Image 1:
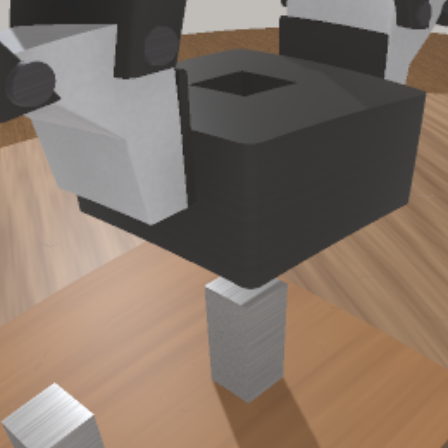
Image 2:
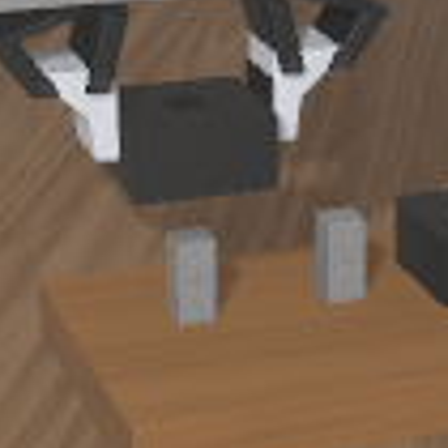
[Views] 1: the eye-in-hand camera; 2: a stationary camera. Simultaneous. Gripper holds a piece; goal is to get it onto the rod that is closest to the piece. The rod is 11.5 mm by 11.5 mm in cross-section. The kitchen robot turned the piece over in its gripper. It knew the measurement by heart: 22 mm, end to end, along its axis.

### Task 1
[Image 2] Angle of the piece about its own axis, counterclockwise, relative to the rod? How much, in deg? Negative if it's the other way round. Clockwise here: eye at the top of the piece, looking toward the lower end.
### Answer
0

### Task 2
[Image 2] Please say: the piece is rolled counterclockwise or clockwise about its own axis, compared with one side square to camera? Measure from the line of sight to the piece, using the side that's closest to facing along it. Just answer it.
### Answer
Counterclockwise

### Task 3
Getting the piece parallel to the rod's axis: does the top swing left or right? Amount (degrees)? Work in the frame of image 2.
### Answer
0°

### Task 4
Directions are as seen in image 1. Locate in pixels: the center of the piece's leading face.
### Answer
(244, 197)

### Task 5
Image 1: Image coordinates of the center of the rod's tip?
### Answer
(246, 284)

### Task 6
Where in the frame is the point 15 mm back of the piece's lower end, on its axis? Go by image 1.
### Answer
(243, 119)

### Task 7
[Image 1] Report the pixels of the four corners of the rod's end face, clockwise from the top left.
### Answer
(204, 285), (244, 262), (287, 283), (247, 309)

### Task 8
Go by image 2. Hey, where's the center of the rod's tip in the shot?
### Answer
(190, 235)

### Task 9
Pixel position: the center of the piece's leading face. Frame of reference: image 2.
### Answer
(188, 173)

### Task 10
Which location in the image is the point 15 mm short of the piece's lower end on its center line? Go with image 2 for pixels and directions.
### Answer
(187, 124)

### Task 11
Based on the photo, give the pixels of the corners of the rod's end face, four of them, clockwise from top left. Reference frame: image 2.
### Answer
(165, 231), (203, 226), (214, 239), (176, 244)

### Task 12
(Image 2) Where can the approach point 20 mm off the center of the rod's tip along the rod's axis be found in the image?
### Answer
(188, 171)

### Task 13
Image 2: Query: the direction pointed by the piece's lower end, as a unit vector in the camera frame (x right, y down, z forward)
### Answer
[-0.03, 0.93, 0.36]

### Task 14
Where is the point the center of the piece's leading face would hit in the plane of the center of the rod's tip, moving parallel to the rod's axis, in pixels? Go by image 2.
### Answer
(190, 235)

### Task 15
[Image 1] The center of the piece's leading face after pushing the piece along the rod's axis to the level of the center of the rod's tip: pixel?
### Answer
(246, 284)

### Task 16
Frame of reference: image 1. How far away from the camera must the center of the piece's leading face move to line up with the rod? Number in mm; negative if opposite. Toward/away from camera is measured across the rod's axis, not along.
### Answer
0.0
